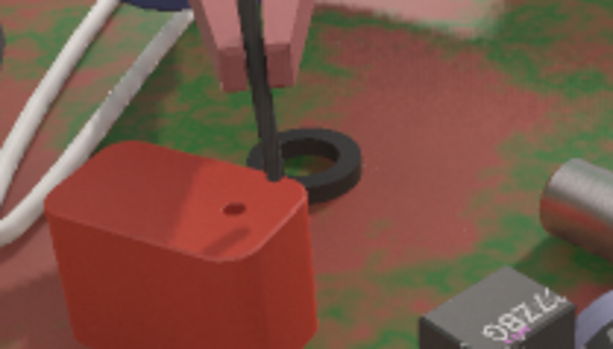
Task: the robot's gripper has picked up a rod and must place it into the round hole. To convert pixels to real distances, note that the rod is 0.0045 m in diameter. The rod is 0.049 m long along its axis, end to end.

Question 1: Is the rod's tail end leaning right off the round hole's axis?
no

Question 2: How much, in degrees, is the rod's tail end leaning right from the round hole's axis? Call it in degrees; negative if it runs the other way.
-3

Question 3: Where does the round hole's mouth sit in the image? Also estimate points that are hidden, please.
(234, 208)

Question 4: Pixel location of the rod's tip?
(275, 179)

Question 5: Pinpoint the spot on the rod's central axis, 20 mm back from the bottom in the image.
(263, 104)

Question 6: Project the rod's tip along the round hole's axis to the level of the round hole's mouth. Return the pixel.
(278, 206)

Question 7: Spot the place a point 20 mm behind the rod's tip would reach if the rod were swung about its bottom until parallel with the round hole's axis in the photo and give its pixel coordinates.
(267, 103)
